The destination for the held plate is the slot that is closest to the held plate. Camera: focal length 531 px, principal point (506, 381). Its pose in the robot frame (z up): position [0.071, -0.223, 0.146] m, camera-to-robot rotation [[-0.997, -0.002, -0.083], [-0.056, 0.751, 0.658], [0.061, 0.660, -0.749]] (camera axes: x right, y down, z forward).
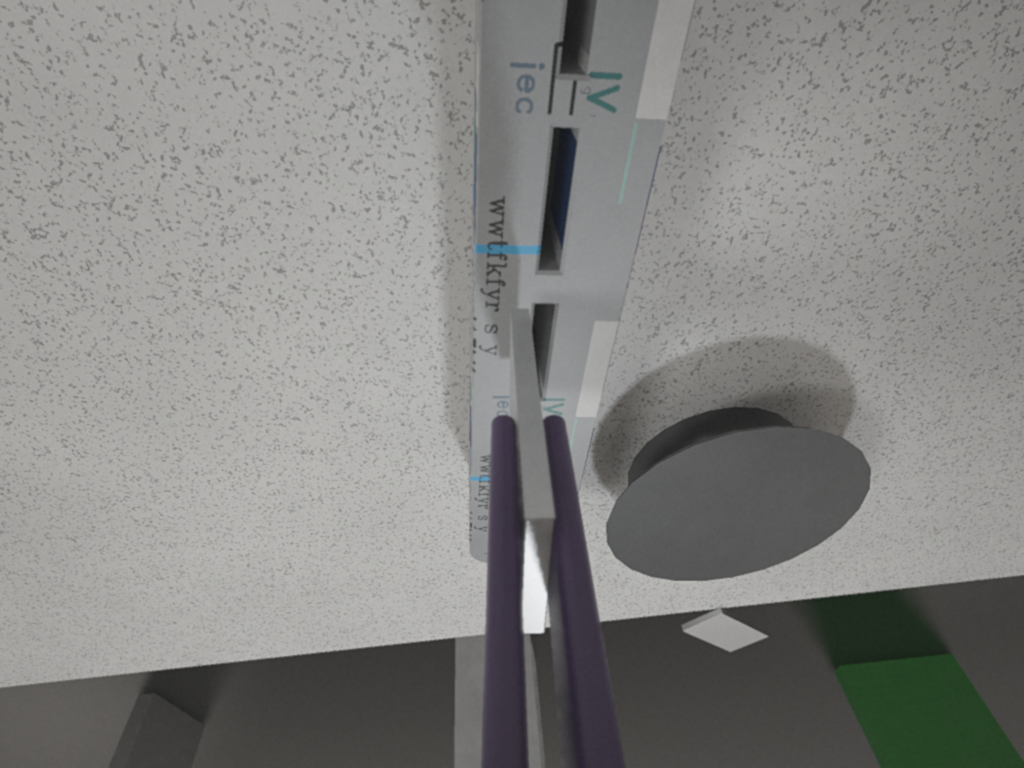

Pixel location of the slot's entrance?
(539, 355)
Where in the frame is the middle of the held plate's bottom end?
(518, 363)
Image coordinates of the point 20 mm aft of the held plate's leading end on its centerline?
(523, 428)
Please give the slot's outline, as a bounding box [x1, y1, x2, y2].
[524, 305, 555, 399]
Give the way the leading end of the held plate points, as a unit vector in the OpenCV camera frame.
[-0.03, -0.60, 0.80]
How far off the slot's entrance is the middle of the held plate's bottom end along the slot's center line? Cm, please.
0.8 cm
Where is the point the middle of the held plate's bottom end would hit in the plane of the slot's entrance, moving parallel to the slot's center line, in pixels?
(515, 339)
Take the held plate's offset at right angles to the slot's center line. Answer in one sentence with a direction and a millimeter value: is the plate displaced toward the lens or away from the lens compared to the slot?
It is displaced 5 mm toward the lens.
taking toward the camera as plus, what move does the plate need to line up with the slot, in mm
-5 mm
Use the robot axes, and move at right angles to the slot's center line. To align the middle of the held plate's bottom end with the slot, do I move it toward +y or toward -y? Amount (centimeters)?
0.4 cm +y
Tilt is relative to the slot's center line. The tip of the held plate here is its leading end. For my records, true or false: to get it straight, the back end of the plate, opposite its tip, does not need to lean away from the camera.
False
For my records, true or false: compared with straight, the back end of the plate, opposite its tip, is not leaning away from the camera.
True
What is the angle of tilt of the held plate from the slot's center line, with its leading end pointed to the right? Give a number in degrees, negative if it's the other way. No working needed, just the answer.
1
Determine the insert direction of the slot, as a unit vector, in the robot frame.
[0.00, 0.00, -1.00]
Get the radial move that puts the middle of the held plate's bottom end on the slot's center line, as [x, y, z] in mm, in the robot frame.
[-5.5, 4.4, 0.0]
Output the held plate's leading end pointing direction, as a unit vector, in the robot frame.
[-0.04, 0.07, -1.00]
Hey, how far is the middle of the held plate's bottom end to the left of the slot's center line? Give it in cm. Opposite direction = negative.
0.5
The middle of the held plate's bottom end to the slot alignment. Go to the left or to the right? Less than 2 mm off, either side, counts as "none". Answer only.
Right
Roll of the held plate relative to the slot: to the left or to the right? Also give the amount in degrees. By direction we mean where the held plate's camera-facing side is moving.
3 degrees left
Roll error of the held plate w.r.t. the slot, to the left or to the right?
Left
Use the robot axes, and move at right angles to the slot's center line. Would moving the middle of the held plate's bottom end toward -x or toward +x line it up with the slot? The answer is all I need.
-x
